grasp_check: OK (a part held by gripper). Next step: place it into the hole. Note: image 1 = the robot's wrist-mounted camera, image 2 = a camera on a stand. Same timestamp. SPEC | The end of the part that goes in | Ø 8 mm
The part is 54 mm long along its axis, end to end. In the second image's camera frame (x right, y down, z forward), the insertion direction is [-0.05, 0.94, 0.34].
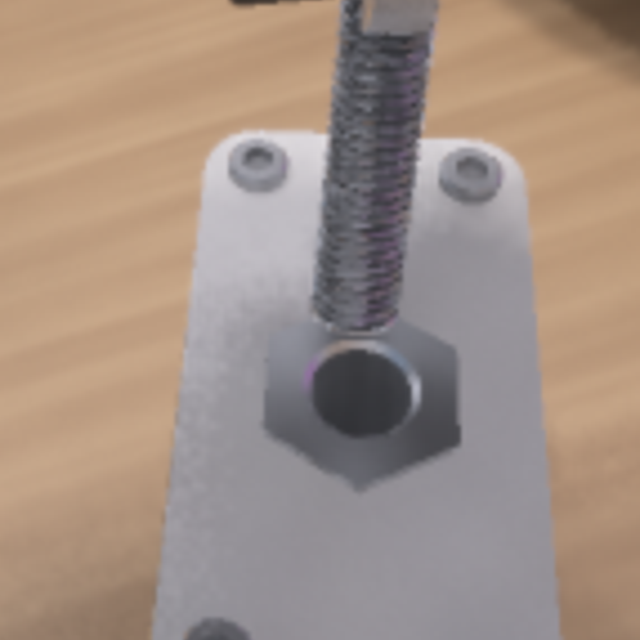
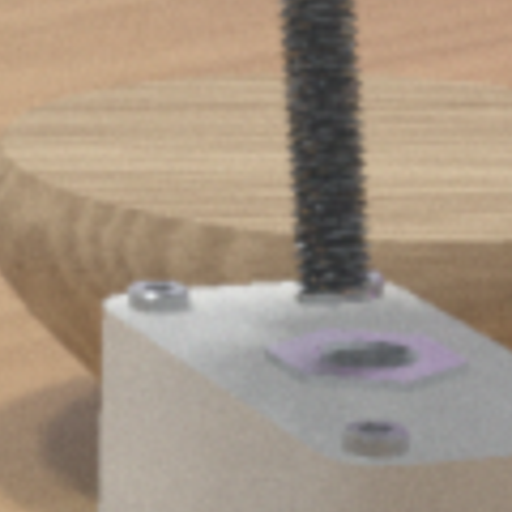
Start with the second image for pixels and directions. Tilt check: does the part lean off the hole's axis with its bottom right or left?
right
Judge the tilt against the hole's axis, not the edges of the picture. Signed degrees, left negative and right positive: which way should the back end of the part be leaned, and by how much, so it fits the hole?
+6°
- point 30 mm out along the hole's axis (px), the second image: (380, 43)
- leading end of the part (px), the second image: (335, 301)
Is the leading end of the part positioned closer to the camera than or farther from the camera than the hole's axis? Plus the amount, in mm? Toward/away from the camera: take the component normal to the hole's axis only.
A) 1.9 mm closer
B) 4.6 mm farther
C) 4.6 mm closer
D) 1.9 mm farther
B
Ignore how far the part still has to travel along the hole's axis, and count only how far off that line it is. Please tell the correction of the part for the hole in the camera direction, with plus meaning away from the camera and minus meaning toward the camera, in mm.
-4.6 mm
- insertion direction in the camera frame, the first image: [0.12, 0.66, 0.75]
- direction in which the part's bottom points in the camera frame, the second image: [0.06, 1.00, 0.02]
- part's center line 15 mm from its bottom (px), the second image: (326, 145)
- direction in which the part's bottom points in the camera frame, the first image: [0.01, 0.87, 0.49]
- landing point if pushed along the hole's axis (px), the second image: (333, 340)
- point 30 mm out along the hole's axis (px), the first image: (381, 178)
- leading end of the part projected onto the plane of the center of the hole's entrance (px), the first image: (351, 335)
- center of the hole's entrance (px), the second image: (366, 354)
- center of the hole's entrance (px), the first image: (361, 387)
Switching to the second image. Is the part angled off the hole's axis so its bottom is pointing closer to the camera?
yes
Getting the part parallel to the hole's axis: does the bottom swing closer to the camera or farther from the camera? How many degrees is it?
19 degrees farther
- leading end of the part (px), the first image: (353, 312)
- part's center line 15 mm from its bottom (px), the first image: (370, 171)
